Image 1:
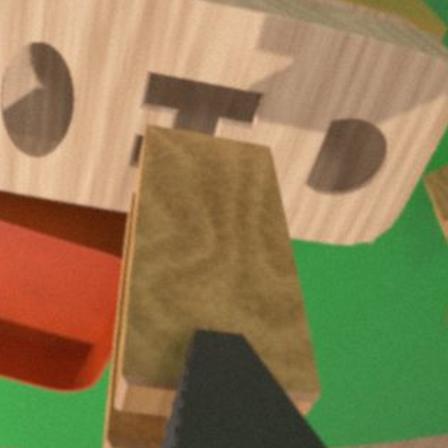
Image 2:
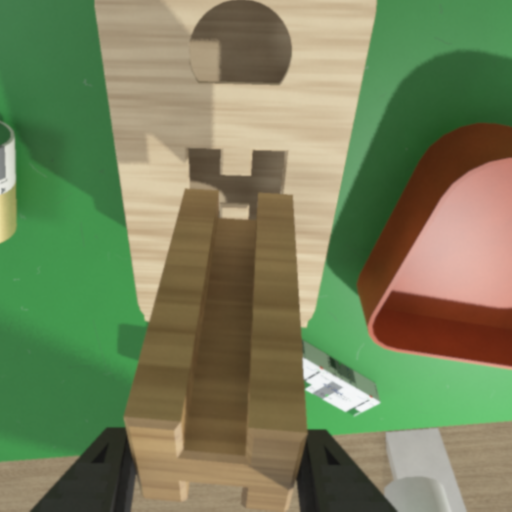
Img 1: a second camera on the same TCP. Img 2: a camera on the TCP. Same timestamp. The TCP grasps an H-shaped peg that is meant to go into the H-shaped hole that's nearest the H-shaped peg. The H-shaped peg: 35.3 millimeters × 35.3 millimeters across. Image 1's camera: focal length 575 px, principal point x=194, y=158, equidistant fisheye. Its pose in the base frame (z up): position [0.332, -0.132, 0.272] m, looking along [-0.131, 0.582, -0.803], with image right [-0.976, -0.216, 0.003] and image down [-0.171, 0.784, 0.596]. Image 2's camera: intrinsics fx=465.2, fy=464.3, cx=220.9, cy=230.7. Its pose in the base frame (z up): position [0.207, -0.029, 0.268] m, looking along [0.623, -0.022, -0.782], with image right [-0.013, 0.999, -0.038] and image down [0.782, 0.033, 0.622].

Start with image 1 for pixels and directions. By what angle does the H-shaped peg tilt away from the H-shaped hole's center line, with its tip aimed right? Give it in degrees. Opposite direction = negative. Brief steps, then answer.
Tip at x=195, y=183
50 mm back along its center line: x=198, y=312
If it were straight, that would be at x=196, y=318
The difference has a component of 2.2 px right
At about 4.36 px/mm, that's 2.2 / 4.36 = 0.5 mm
Its tail end leans asin(0.5 / 50) = 1° that way, so its tip points left
So: -1
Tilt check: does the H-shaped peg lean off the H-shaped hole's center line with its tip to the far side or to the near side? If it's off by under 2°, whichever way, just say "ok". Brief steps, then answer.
If it were straight, the H-shaped peg would be seen about 39° from end-on
It's seen about 36° from end-on
Its tail end leans 39 - 36 = 3° to the near side, so its tip points to the far side
So: far side
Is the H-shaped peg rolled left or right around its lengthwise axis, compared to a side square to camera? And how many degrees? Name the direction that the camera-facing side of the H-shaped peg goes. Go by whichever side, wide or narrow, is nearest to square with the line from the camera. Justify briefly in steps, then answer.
Across its tip, its midline runs from x=140, y=173 to x=249, y=192
Square to the camera, that would run from x=140, y=184 to x=251, y=181
So it's rolled about 14° right
So: right, 14°
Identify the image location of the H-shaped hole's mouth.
x=195, y=131
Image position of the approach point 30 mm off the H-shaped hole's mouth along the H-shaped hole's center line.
x=195, y=189
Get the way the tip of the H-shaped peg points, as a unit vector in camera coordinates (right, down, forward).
[-0.01, -0.56, 0.83]
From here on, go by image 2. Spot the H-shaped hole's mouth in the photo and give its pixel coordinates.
x=235, y=191
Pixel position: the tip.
x=236, y=231
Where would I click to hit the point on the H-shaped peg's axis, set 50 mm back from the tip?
x=225, y=347
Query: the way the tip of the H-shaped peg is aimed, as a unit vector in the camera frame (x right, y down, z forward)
[0.09, -0.62, 0.78]
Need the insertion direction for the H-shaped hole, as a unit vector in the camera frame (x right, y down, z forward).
[0.04, -0.62, 0.78]
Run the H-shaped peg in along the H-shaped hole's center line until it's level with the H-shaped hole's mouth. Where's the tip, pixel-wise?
x=237, y=190
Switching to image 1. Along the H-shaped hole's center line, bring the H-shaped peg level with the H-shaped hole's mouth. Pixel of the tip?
x=195, y=134
